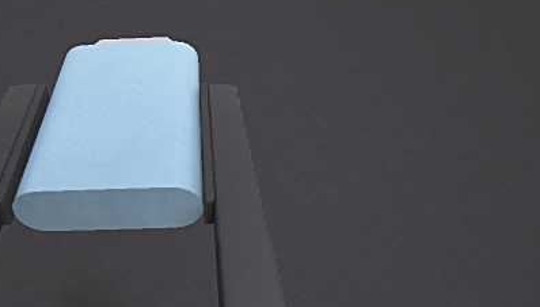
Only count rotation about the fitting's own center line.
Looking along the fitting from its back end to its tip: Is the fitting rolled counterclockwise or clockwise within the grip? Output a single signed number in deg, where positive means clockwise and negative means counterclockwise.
-3
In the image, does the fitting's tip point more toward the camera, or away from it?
Away
